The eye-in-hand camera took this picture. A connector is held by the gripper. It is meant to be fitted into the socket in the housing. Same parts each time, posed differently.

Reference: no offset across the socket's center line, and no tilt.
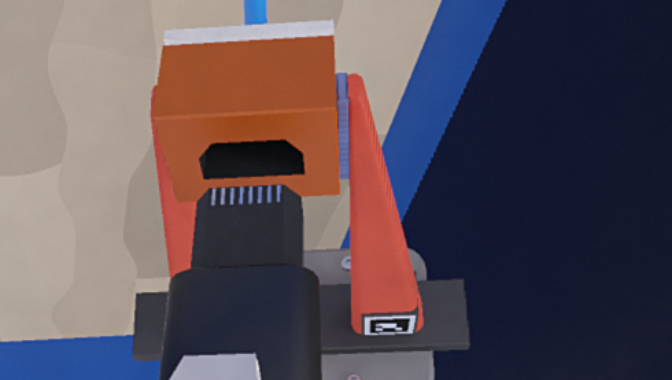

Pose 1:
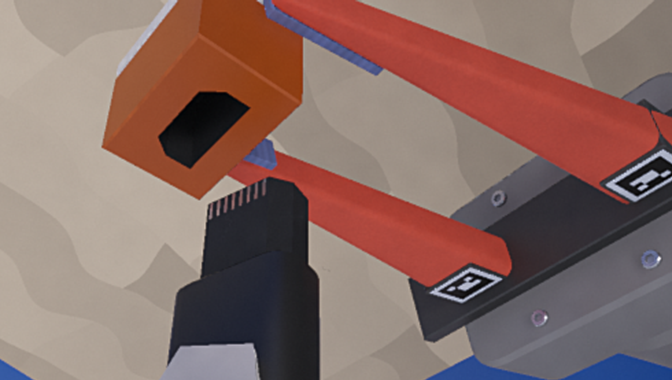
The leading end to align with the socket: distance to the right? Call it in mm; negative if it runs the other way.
-9.7
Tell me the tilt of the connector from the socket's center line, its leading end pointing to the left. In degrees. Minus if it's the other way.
-0.4
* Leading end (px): (251, 203)
